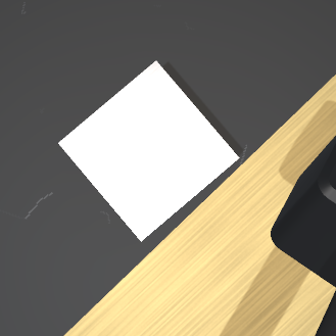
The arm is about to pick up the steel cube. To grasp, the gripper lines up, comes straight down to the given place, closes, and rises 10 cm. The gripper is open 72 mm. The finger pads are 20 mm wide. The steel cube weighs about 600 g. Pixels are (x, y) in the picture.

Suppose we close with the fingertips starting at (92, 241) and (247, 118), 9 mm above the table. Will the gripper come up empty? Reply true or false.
false
